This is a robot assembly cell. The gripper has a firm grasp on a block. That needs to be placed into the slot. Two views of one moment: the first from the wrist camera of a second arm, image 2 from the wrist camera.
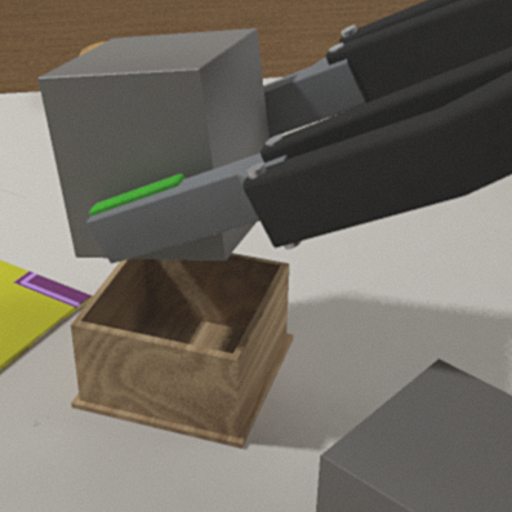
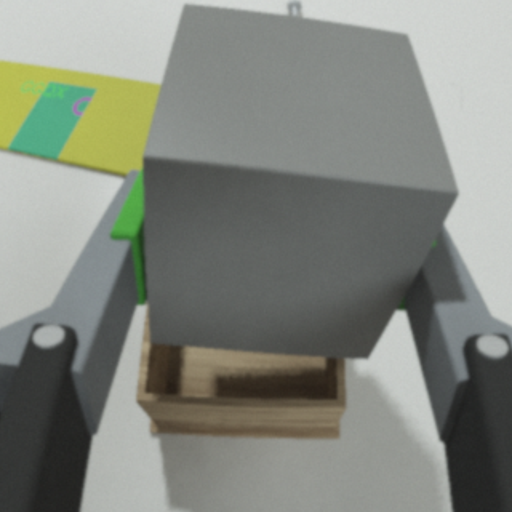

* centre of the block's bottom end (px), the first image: (179, 228)
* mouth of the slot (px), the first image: (184, 292)
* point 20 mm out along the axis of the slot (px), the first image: (182, 236)
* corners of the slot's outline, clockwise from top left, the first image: (142, 239), (281, 265), (233, 353), (80, 321)
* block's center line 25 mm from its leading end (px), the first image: (166, 148)
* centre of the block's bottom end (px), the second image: (262, 265)
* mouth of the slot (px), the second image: (244, 309)
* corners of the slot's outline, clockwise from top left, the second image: (163, 228), (332, 232), (337, 399), (144, 393)
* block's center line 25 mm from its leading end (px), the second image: (278, 191)
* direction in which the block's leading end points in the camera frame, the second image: [-0.15, 0.67, 0.73]
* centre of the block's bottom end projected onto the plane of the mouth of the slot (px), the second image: (262, 299)
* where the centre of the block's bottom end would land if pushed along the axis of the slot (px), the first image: (181, 281)

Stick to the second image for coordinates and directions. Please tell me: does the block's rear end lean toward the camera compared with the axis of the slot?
no

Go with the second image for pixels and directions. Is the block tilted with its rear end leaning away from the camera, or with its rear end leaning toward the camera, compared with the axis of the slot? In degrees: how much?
9.6 degrees away

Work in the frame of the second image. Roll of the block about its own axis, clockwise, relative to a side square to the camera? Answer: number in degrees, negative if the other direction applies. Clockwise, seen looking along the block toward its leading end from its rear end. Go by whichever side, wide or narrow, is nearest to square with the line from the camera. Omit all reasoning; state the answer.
-8.7

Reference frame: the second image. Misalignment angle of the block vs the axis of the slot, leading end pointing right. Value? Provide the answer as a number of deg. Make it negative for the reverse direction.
-8.1

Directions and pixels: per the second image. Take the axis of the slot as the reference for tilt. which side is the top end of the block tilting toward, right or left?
right

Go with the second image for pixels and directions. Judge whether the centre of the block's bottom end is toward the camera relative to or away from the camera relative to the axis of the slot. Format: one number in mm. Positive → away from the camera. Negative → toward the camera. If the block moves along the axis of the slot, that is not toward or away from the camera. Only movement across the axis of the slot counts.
+3

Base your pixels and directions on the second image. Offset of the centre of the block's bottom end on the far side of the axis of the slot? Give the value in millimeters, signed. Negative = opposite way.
+3

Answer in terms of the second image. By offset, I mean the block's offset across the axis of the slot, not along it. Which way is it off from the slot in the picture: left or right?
Right

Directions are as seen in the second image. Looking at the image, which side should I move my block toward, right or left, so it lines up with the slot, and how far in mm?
Left, 5 mm

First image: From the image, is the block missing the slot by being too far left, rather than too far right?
Yes

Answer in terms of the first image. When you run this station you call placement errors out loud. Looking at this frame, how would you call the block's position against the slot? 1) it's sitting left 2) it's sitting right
1

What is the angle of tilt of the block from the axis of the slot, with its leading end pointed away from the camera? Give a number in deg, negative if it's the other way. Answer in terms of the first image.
-10.7

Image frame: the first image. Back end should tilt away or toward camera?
toward

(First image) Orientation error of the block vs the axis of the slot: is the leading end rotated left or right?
right

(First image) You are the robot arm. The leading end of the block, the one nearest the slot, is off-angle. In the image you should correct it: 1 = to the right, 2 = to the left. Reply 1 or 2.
2
